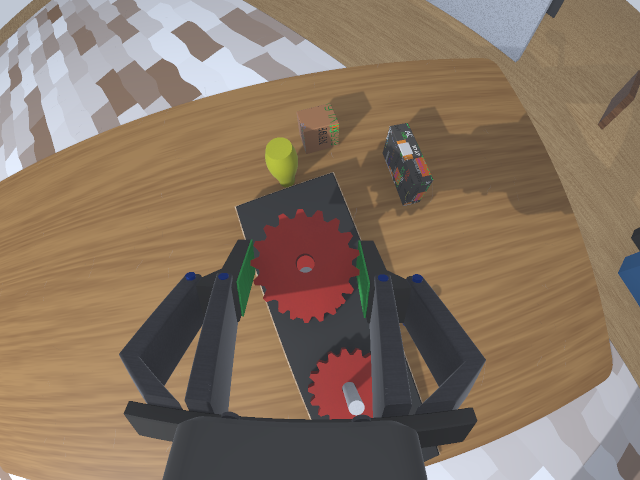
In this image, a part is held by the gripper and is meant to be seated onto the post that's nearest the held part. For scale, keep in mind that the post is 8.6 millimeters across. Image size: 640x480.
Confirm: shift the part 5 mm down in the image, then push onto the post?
No. Tilt the part's rear end 4° up in the image, pivoting on its leading end. Then make that move, and slide it straight on.
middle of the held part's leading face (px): [305, 264]
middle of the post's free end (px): [306, 274]
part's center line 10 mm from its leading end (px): [305, 263]
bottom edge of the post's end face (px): [306, 282]
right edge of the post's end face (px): [314, 274]
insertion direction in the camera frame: [0.00, 0.21, 0.98]
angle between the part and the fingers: 37°
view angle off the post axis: 6°
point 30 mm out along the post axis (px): [303, 267]
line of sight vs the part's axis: 4°
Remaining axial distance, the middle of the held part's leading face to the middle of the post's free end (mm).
Can't tell exactly from nearly end-on: probably 0 to 14 mm. A side view would settle it.
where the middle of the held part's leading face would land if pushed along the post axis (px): [305, 265]
